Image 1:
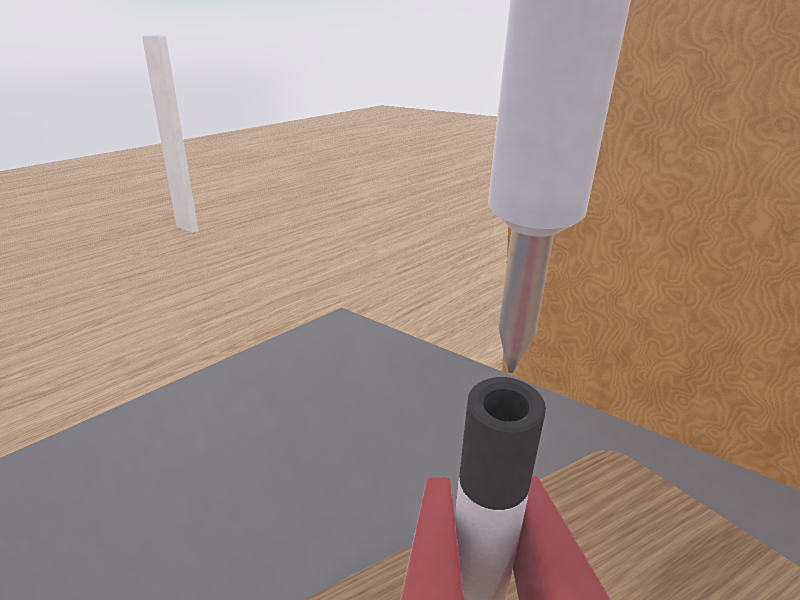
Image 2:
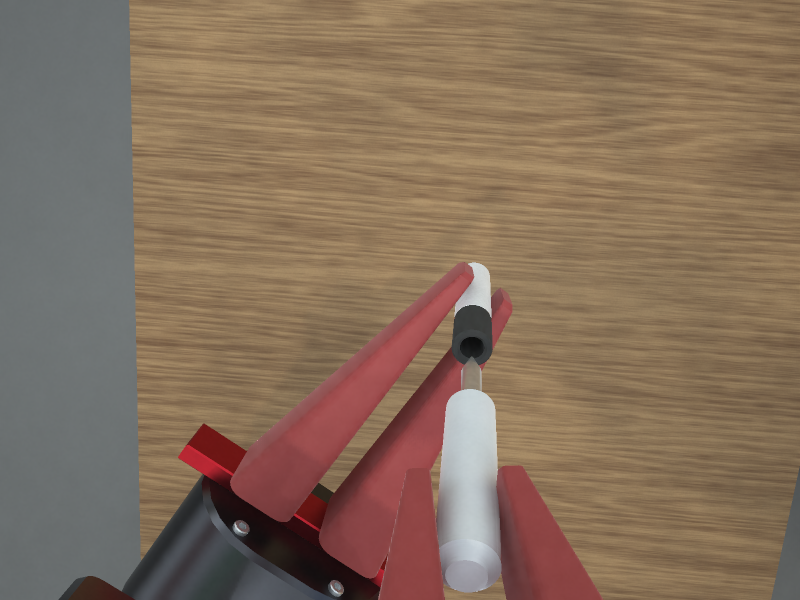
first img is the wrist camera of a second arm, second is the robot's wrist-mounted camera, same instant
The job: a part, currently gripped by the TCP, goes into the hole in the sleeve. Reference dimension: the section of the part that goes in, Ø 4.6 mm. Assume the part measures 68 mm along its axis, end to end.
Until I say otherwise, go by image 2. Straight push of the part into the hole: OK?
Yes. It's lined up and straight, so slide it straight in.
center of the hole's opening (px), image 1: (506, 401)
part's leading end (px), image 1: (510, 371)
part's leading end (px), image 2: (471, 357)
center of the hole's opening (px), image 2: (472, 348)
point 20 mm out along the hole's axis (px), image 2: (470, 390)
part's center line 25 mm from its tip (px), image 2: (470, 414)
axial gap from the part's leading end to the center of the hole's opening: 5.1 mm
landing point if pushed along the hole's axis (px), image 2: (472, 348)
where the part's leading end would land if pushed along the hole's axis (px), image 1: (506, 400)
